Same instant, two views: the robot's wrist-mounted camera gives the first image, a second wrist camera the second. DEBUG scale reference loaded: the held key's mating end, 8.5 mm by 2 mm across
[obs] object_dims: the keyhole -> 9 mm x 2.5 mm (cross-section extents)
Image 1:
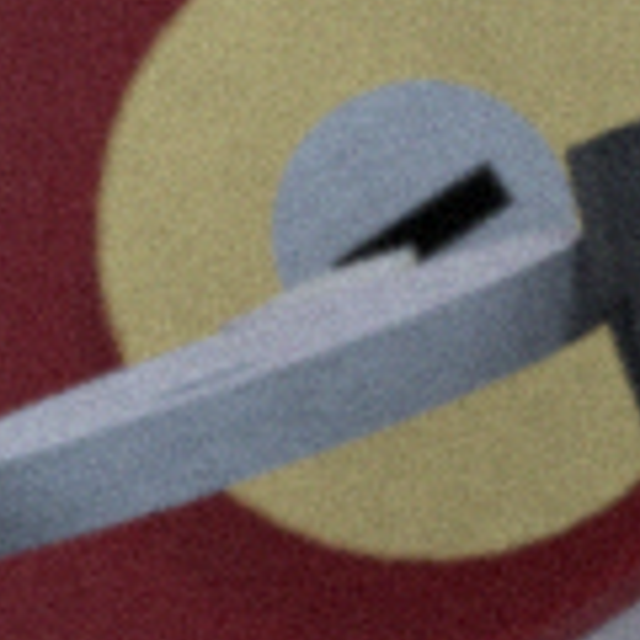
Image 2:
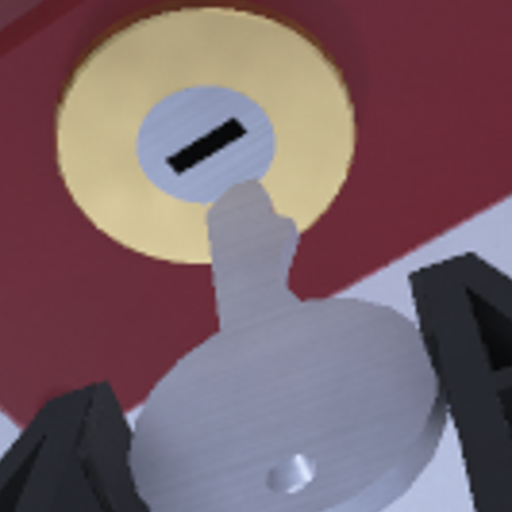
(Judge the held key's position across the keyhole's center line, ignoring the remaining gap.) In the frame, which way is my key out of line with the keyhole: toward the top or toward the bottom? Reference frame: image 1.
bottom
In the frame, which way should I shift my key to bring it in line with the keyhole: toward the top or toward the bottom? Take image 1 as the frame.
top
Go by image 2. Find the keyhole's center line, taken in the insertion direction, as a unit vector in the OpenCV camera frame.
[-0.08, -0.66, 0.75]
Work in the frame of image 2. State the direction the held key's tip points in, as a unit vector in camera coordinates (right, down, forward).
[-0.10, -0.64, 0.76]
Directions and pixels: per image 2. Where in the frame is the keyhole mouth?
[206, 146]
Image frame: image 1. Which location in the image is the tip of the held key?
[333, 295]
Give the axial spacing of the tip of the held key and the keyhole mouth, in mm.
11.6 mm
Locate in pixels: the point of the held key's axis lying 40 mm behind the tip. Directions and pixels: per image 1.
[232, 410]
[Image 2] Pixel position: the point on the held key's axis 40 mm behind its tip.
[292, 459]
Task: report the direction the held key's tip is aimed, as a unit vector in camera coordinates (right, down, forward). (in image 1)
[0.10, -0.13, 0.99]
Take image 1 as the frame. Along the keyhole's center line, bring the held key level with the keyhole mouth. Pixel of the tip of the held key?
[347, 278]
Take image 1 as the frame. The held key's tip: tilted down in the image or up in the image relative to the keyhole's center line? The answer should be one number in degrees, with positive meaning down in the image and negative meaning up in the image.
-2
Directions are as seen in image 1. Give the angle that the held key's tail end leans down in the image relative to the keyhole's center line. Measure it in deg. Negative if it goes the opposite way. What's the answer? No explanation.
2
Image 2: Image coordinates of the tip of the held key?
[247, 189]
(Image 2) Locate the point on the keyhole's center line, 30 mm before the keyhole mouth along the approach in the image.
[220, 325]
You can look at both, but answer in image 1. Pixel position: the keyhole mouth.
[423, 232]
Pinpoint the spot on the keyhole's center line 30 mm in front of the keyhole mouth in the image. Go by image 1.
[397, 272]
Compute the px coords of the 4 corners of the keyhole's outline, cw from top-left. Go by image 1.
[330, 263], [487, 158], [516, 202], [359, 306]
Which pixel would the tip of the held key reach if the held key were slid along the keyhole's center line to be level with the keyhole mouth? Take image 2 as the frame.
[240, 126]
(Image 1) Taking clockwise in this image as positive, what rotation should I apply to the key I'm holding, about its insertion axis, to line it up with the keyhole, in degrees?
-14°
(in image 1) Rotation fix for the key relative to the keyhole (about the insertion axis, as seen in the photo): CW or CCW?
CCW
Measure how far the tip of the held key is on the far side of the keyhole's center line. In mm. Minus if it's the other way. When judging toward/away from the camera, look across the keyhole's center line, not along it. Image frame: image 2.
-2.0
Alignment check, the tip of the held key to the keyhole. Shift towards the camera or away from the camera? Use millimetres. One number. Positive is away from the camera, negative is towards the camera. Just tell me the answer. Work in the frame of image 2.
2.0
